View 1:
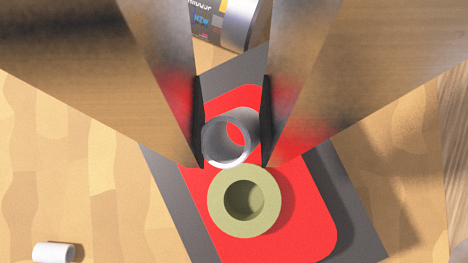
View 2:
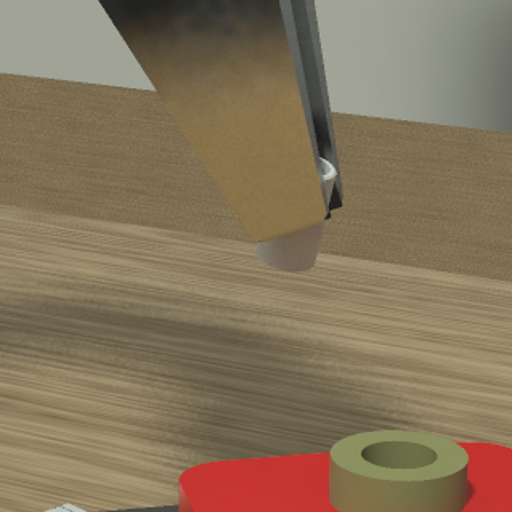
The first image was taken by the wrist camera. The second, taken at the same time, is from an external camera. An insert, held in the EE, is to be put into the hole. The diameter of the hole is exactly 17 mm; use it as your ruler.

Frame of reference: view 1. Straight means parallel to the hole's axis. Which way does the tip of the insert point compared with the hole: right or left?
Right
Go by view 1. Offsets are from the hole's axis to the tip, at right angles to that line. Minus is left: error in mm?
1.9 mm
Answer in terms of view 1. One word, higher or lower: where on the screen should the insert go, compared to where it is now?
lower
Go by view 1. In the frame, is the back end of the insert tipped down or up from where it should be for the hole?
down
